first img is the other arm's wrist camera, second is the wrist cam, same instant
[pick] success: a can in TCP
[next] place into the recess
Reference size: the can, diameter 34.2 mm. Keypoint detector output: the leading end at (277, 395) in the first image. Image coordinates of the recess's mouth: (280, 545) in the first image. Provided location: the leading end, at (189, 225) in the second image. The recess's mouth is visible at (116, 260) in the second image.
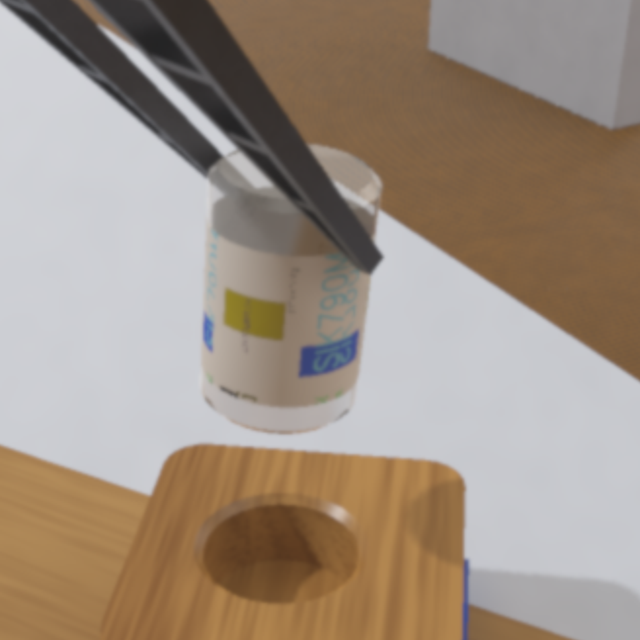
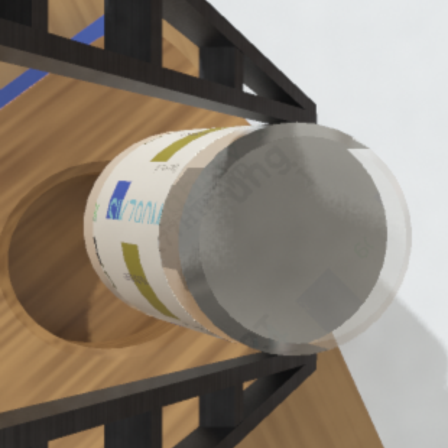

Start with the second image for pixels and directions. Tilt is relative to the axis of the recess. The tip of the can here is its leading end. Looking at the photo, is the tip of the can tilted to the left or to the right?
To the left.
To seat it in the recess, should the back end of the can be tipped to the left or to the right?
left
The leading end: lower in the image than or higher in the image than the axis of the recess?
Higher
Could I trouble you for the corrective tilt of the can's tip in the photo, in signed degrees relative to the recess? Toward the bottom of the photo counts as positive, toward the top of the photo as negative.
+3°
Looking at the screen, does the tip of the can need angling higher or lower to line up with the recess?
Lower
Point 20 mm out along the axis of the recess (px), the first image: (279, 473)
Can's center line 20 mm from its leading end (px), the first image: (283, 315)
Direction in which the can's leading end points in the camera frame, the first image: [-0.04, 0.84, 0.54]
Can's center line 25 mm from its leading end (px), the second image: (240, 232)
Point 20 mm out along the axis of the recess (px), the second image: (139, 261)
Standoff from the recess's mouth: 35 mm
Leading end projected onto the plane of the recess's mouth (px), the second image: (143, 227)
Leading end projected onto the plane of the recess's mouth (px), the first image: (279, 523)
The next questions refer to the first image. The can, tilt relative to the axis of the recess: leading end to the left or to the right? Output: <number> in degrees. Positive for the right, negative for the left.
-5
